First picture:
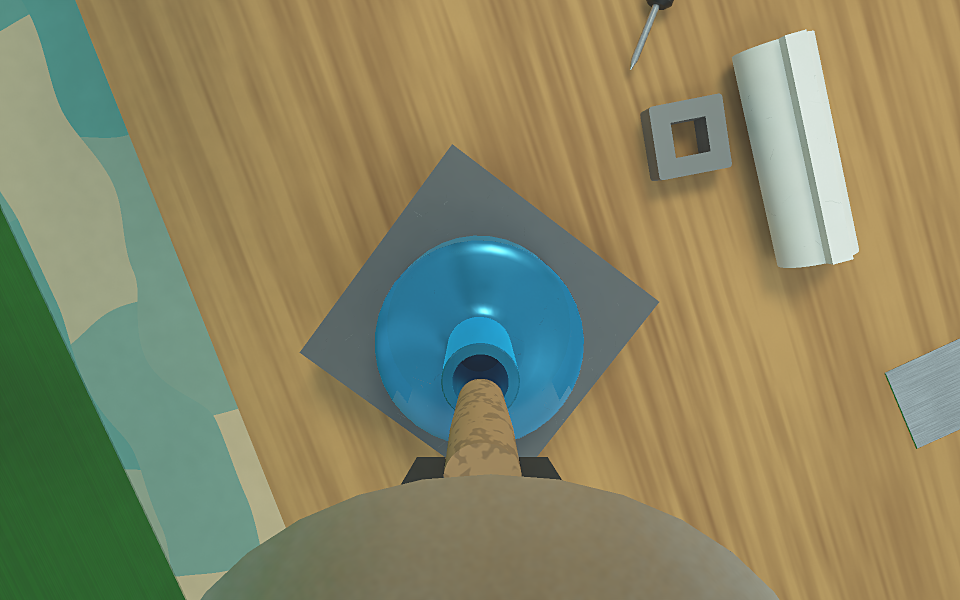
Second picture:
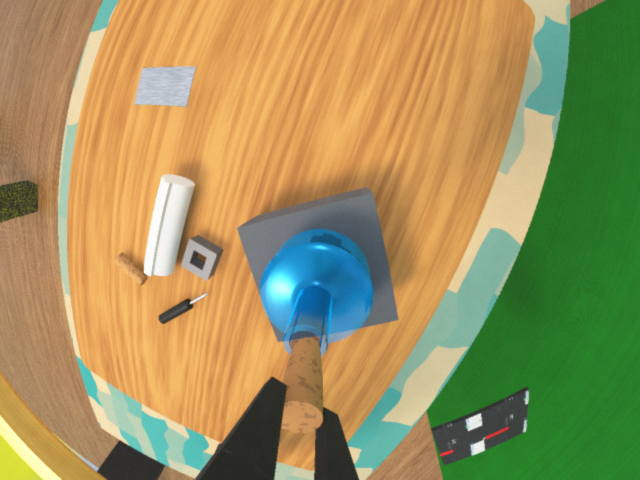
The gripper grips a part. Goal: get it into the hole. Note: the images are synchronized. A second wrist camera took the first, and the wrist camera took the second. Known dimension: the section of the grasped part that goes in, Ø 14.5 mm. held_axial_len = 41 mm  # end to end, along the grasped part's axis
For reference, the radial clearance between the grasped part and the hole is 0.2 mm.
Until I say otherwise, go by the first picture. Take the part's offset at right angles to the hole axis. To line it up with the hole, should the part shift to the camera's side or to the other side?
the camera's side
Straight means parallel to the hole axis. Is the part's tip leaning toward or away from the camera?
It's leaning toward the camera.
